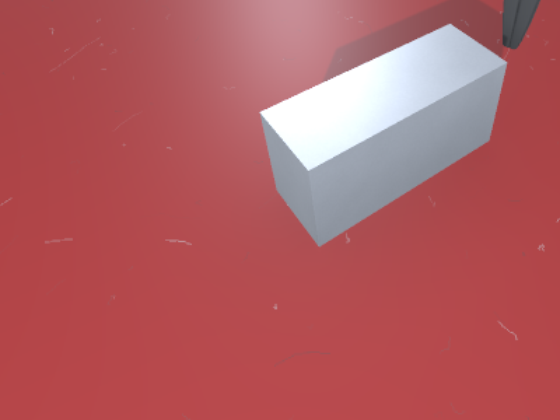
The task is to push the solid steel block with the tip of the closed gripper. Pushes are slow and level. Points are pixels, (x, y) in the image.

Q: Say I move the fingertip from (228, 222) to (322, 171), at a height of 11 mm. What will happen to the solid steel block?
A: It slides along with almost no turn.
